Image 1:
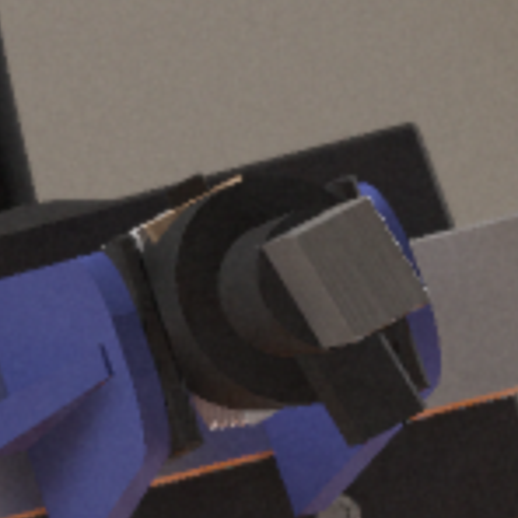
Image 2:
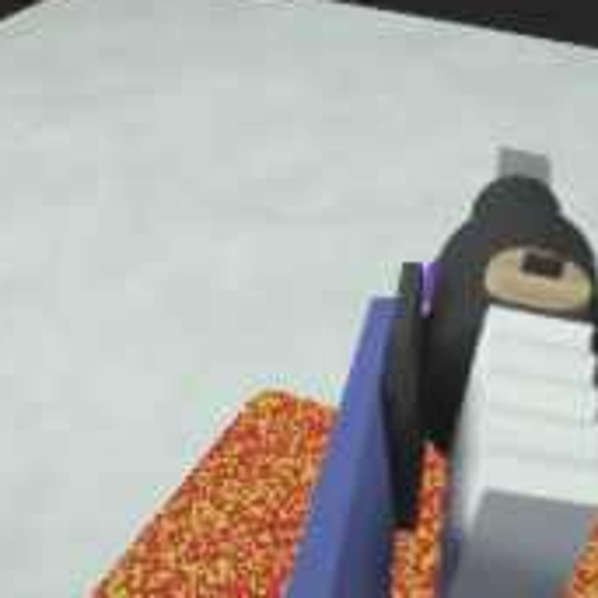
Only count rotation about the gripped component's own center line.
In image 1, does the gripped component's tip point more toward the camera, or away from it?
toward
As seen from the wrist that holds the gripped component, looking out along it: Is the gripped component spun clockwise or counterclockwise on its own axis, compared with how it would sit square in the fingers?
clockwise
